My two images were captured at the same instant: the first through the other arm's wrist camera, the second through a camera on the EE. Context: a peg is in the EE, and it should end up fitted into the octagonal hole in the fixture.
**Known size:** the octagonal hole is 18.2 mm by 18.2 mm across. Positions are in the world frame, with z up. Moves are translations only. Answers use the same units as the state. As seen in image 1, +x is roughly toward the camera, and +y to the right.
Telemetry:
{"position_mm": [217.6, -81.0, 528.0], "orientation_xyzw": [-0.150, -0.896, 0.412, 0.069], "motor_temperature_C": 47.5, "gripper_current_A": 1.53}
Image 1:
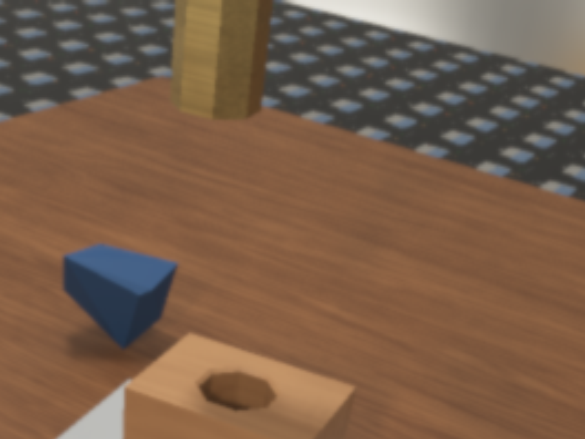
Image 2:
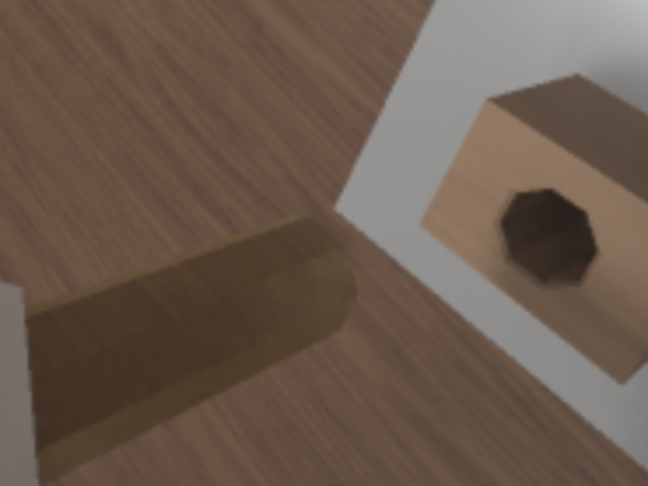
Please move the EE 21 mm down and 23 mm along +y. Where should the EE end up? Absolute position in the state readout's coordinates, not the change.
[217.6, -58.0, 507.0]
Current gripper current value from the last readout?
1.53 A
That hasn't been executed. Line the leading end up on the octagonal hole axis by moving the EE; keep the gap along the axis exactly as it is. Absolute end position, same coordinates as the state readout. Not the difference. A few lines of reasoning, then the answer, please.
Now at [217.6, -81.0, 528.0]
Move by [4.8, 12.0, 0.0]
x: 217.6 + 4.8 = 222.4
y: -81.0 + 12.0 = -69.0
z: 528.0 + 0.0 = 528.0
Final answer: [222.4, -69.0, 528.0]
